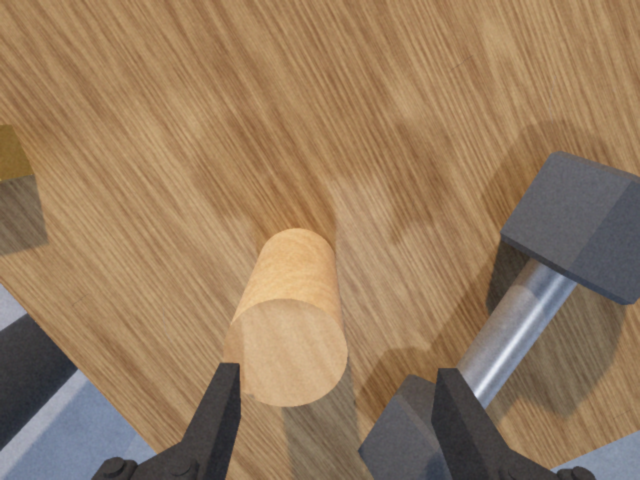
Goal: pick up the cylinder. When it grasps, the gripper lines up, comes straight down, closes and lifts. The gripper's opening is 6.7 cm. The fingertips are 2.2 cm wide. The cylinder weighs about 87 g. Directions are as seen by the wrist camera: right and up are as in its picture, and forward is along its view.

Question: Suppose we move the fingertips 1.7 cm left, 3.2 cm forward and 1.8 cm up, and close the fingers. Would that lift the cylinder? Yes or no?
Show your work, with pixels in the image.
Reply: Open fingertips: (214, 319) and (371, 323)
Their height above the table: 6.5 cm
Way in: clear.
The fingers overlap it by 2.6 cm from their tips.
Width at the pads: 4.4 cm
Once gripped, the pads press on it head-on.
Weight: about 87 g
Center of mass: (292, 300), 0.0 cm horizontally from the middle of where it's gripped
The pads can hold that.
Answer: Yes

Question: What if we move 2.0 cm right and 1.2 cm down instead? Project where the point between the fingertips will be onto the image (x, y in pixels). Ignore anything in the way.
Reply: (397, 429)

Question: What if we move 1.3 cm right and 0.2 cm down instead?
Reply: (376, 399)

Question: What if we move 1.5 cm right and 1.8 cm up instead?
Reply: (381, 340)

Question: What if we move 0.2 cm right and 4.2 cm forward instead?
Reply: (337, 357)

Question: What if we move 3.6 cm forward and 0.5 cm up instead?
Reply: (334, 350)

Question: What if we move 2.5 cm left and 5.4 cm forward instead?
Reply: (280, 349)

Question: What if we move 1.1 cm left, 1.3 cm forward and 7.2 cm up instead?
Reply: (306, 188)

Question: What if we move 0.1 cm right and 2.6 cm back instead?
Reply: (344, 429)
